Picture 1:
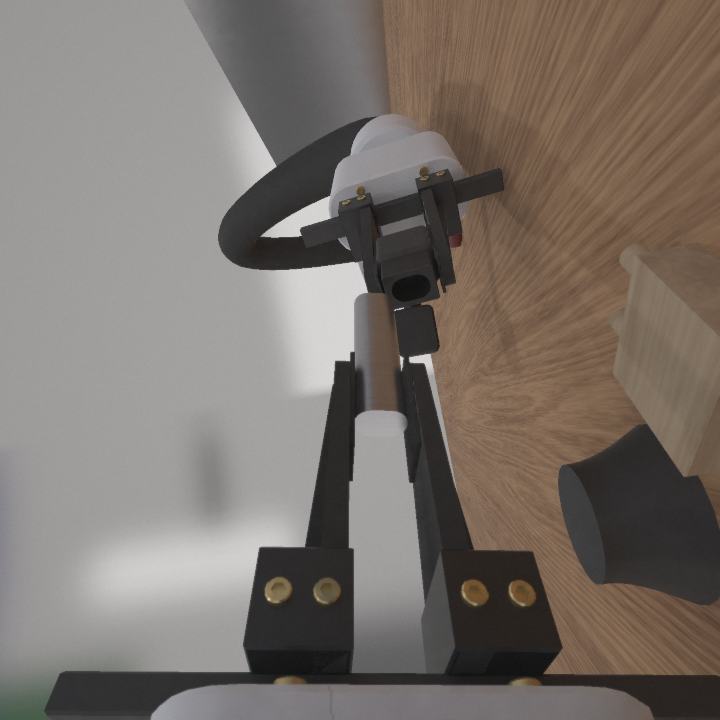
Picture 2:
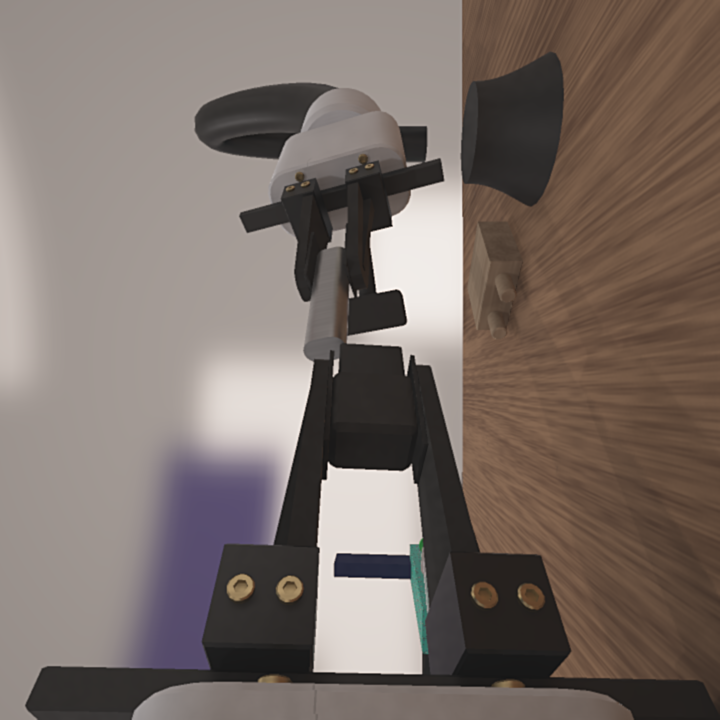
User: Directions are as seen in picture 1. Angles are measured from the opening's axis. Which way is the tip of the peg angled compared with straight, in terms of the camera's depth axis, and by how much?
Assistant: Toward the camera, 3°
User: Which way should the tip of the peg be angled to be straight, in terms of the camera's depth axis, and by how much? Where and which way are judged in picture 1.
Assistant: Away from the camera, 3°
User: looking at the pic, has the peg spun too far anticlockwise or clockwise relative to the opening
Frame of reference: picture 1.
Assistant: clockwise
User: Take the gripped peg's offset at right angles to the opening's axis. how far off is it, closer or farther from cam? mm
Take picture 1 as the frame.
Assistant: farther, 1.8 mm
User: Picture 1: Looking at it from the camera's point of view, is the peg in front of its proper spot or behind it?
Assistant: behind
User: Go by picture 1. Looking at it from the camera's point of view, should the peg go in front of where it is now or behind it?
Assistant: front
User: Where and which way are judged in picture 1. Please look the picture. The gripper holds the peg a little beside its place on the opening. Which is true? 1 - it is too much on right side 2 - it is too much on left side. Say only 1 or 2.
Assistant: 2
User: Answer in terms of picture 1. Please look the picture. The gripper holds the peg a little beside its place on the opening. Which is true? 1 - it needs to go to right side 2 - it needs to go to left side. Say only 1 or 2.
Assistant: 1
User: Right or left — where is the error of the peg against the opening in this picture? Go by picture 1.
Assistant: Left
